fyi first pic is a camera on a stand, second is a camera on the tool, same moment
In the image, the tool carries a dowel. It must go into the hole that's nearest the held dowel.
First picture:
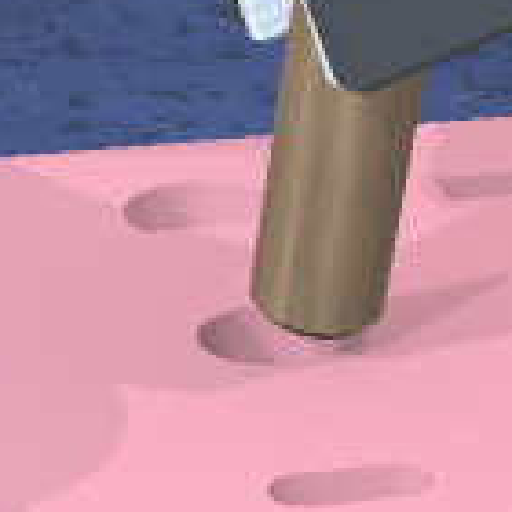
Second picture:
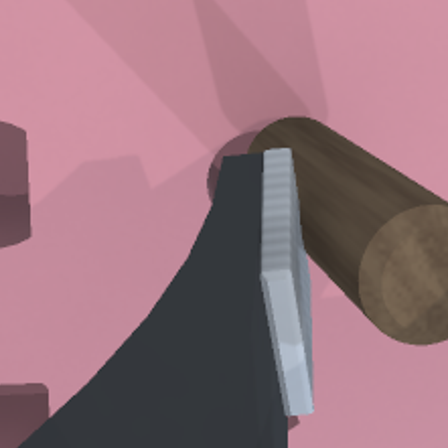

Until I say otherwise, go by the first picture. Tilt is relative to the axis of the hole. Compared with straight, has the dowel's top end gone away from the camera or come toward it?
Toward
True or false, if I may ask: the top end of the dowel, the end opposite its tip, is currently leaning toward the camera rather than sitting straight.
True
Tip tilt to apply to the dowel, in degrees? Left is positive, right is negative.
-9°
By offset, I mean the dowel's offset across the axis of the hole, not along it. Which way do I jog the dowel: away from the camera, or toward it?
away
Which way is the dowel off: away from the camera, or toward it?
toward
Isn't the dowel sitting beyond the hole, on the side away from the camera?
No
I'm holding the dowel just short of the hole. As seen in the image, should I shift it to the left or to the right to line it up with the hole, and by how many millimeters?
To the left, 3 mm
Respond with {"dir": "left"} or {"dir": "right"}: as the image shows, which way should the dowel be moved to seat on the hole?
{"dir": "left"}
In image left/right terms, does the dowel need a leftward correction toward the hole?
Yes
